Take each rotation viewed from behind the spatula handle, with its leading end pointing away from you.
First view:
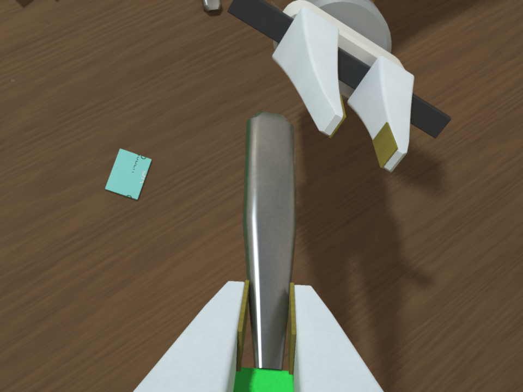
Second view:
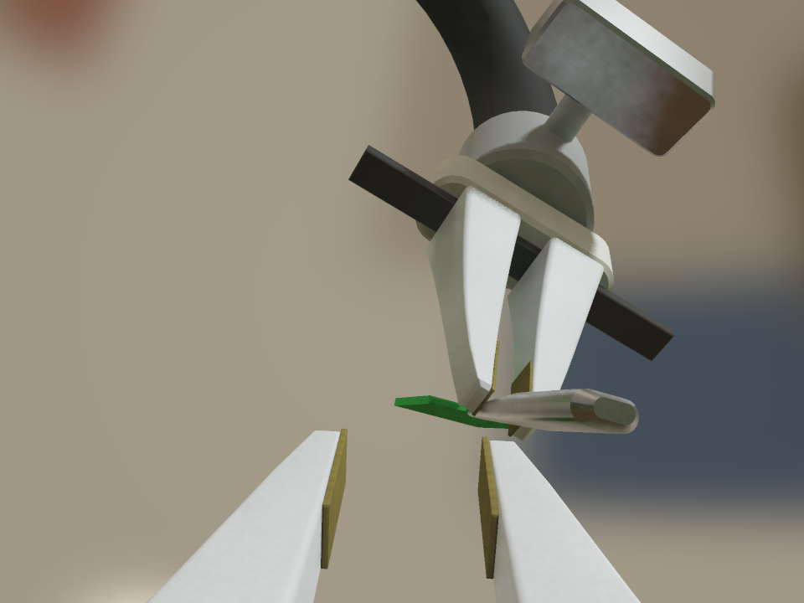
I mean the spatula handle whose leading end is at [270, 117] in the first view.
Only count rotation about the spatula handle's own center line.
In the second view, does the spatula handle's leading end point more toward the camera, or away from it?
Toward
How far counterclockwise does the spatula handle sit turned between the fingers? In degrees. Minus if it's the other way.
-14.8
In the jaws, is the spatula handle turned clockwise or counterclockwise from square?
Clockwise
